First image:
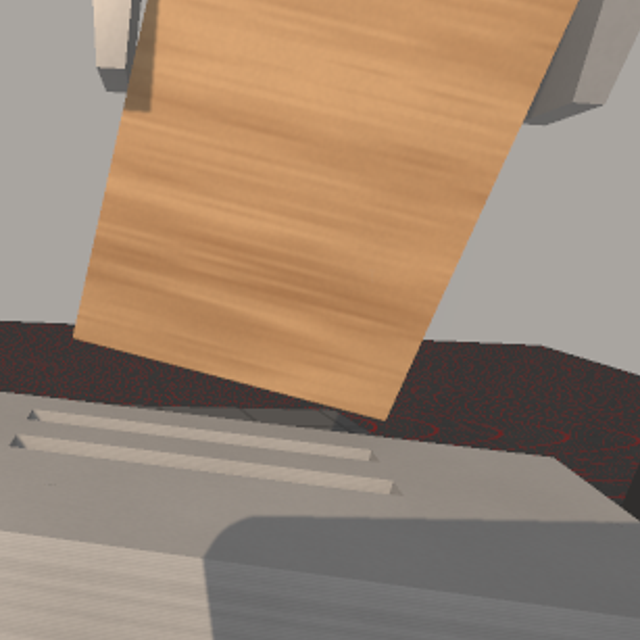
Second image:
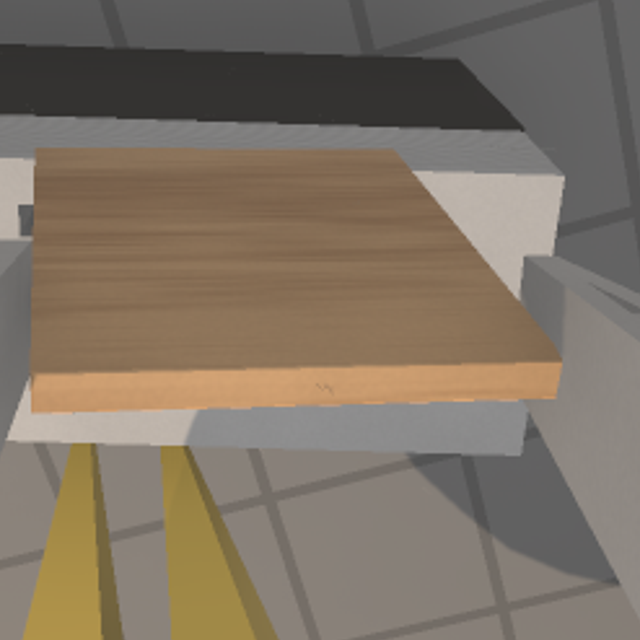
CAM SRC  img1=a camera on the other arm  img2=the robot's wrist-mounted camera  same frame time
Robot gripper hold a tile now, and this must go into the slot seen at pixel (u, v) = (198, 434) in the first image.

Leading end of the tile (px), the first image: (226, 375)
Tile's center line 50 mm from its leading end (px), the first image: (333, 56)
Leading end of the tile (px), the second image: (217, 162)
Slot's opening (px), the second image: (190, 226)
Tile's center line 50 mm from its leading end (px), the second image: (276, 309)
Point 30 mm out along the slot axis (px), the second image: (184, 296)
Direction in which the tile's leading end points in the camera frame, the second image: [-0.14, -0.45, 0.88]
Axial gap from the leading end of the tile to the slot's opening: 7.2 mm
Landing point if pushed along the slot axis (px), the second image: (218, 150)
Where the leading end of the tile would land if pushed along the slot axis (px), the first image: (220, 413)
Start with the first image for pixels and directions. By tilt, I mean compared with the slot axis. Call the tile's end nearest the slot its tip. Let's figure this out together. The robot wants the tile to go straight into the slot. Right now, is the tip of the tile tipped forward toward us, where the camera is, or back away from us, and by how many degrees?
Back away from us, 3 degrees.
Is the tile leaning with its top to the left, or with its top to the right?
Top to the right
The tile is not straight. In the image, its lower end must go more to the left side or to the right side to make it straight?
right
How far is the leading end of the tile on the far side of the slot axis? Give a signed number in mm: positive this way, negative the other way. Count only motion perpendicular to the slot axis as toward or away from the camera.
13.4
